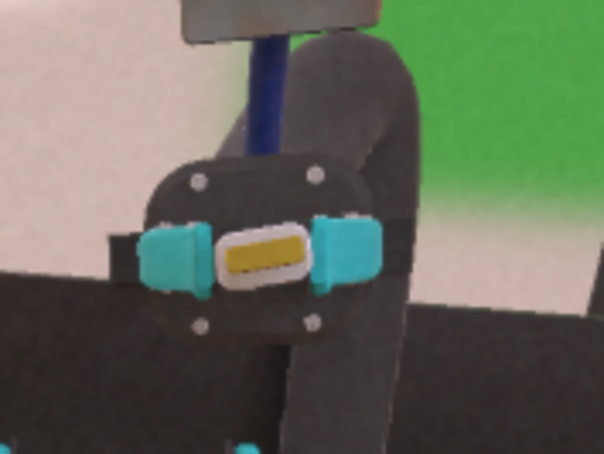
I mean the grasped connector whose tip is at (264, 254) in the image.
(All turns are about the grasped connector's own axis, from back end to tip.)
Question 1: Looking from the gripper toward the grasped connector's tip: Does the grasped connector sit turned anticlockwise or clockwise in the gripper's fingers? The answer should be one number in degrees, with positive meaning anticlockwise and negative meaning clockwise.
-7

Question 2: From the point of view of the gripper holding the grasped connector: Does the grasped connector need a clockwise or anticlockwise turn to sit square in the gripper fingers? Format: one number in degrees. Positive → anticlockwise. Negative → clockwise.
7

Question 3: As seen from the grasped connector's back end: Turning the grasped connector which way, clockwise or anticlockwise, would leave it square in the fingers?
anticlockwise

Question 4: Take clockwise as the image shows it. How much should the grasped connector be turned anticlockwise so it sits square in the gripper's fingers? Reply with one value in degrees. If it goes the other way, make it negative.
-7
